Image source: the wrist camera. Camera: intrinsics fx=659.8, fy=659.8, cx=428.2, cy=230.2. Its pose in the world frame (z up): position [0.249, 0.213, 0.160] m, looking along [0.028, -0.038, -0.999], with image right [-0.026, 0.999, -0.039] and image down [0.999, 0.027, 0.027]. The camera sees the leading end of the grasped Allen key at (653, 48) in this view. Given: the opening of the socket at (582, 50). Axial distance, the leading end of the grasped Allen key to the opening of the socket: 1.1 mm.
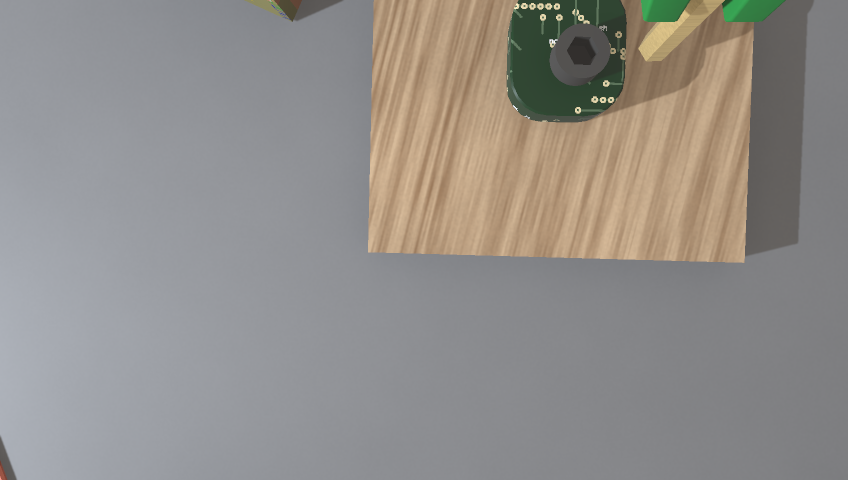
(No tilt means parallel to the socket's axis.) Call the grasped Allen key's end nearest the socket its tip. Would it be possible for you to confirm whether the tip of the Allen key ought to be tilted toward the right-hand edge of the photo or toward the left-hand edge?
It ought to be tilted toward the left-hand edge.
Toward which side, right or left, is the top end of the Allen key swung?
left
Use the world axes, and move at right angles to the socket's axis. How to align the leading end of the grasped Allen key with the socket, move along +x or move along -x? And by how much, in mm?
0 mm
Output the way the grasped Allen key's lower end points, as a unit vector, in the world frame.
[0.03, 0.04, -1.00]
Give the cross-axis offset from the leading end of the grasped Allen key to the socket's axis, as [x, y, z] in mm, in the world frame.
[0.3, -13.4, 0.0]
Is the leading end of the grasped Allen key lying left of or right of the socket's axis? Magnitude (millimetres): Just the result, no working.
13 mm right
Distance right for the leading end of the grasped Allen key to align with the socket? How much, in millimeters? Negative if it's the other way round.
-13
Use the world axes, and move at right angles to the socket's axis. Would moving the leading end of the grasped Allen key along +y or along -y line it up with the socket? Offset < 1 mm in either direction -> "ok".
-y
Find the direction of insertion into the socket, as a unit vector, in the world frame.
[0.00, 0.00, -1.00]
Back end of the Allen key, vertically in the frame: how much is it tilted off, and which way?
1.6°, up
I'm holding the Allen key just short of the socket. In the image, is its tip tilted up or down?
Down
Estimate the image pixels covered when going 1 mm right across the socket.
5.1
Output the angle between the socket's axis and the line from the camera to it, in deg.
17.1
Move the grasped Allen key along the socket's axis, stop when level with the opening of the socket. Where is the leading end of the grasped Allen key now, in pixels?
(651, 50)
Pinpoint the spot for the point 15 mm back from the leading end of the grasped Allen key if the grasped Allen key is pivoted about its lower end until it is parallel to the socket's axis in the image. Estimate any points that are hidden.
(679, 27)
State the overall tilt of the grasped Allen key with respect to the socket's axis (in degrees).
3.0
